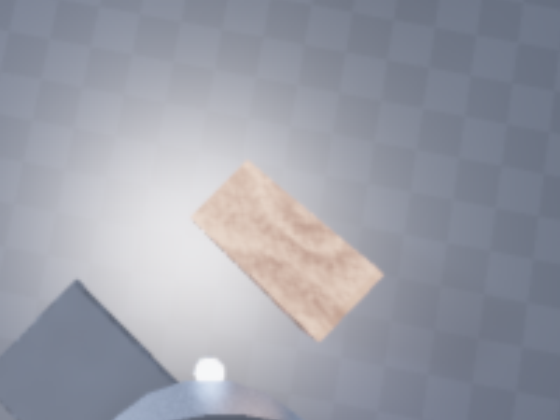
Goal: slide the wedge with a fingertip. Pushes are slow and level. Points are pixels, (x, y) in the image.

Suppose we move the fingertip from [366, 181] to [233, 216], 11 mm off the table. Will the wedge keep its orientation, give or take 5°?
No.
